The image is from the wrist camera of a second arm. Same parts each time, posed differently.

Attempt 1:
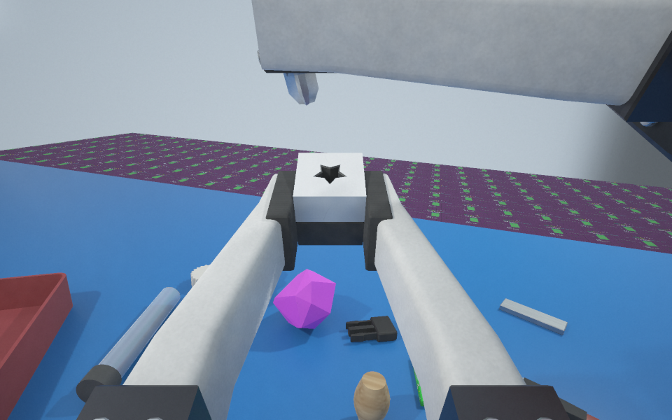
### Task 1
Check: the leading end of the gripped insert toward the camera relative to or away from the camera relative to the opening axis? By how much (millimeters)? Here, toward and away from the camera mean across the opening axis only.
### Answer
away, 7 mm
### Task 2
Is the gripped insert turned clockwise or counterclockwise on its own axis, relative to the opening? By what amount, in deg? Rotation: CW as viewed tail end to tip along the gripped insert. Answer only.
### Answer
0.0°
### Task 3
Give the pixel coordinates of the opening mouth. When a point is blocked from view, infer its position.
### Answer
(330,173)
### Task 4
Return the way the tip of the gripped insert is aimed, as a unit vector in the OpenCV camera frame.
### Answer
[0.18, 0.74, 0.65]

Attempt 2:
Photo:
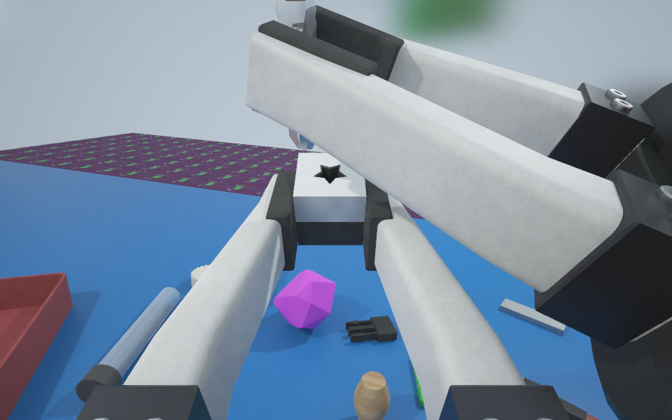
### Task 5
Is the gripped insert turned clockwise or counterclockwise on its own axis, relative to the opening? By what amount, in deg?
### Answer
clockwise, 14.2°
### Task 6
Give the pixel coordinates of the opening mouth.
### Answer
(330,173)
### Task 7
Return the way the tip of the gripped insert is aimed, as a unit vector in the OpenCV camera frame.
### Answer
[0.02, 0.86, 0.52]

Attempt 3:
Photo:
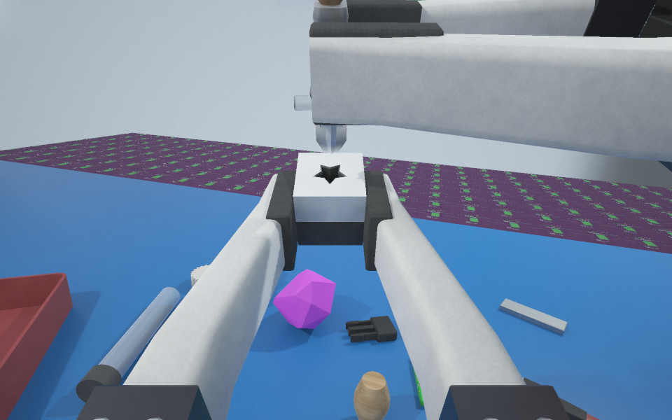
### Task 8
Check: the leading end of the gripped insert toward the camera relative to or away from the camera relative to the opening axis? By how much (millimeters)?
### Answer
toward, 2 mm
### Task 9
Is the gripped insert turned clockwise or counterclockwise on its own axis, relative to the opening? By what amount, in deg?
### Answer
0.0°
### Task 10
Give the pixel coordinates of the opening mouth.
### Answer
(330,173)
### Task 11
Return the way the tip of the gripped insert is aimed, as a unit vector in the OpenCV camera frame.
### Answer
[0.00, 0.76, 0.65]

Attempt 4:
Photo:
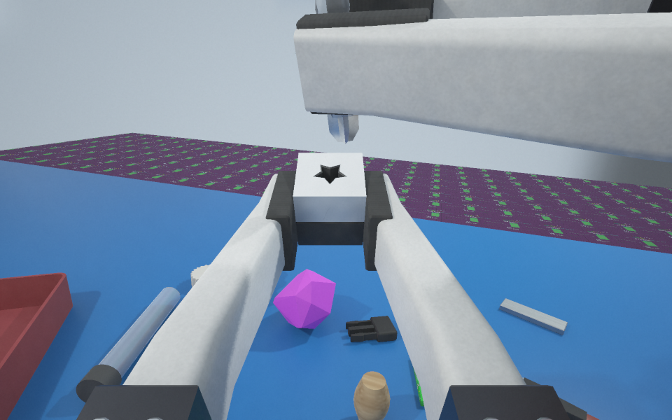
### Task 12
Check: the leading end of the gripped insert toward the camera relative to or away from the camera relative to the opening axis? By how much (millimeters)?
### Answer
away, 1 mm
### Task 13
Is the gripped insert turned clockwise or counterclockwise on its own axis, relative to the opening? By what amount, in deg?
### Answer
counterclockwise, 1.4°
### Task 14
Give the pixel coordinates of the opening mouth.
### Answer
(330,173)
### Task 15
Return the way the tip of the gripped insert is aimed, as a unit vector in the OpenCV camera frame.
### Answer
[0.10, 0.75, 0.65]

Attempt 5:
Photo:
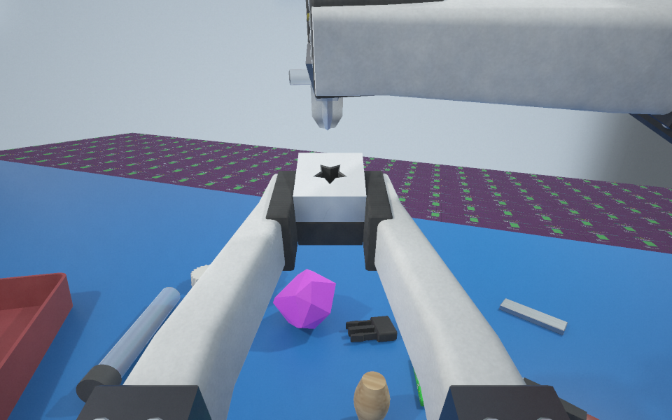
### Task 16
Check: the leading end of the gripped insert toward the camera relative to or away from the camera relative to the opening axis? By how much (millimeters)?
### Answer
away, 2 mm
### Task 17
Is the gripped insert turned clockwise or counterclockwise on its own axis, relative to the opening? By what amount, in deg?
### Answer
counterclockwise, 2.1°
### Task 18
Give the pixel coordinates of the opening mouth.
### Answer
(330,173)
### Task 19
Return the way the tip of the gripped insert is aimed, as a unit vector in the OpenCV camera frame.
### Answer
[0.00, 0.77, 0.64]

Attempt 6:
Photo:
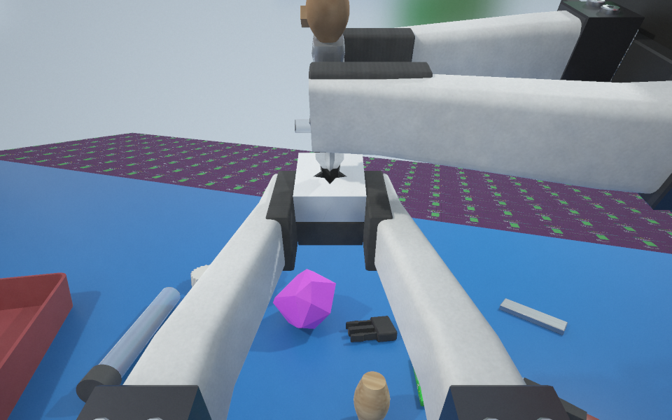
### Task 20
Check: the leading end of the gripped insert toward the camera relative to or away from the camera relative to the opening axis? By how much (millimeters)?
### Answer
0 mm
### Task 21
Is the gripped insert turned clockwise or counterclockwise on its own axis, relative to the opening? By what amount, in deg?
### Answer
0.0°
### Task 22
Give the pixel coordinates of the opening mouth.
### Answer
(330,173)
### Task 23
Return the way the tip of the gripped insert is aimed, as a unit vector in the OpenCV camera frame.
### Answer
[0.00, 0.72, 0.69]

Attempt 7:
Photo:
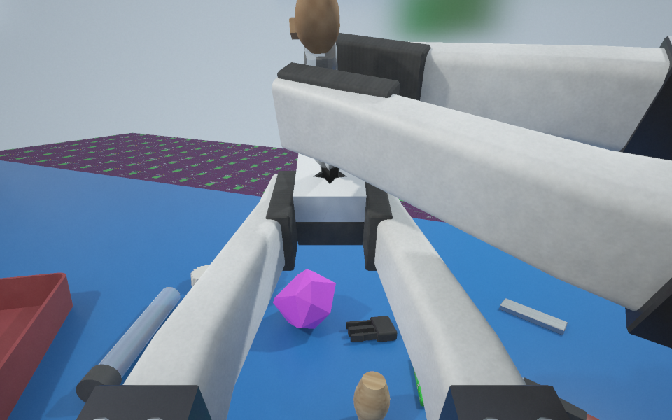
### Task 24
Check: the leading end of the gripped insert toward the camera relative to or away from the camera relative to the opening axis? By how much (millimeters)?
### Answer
away, 2 mm
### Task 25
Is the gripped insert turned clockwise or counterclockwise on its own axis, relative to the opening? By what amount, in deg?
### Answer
counterclockwise, 0.8°
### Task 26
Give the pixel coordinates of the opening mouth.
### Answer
(330,173)
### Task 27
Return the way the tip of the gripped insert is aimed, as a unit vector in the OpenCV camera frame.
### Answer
[0.04, 0.62, 0.78]

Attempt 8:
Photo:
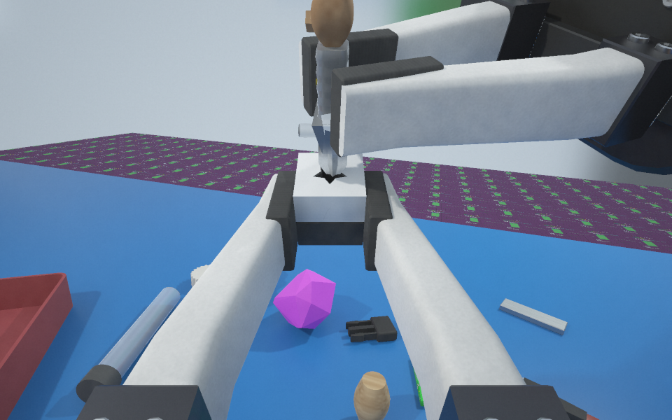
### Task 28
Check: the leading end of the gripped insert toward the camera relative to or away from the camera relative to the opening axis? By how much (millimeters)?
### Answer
toward, 1 mm
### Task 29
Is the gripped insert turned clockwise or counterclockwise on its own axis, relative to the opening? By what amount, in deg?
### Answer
clockwise, 2.8°
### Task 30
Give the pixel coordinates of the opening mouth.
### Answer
(330,173)
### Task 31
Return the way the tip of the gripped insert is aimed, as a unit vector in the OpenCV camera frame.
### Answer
[0.00, 0.75, 0.66]
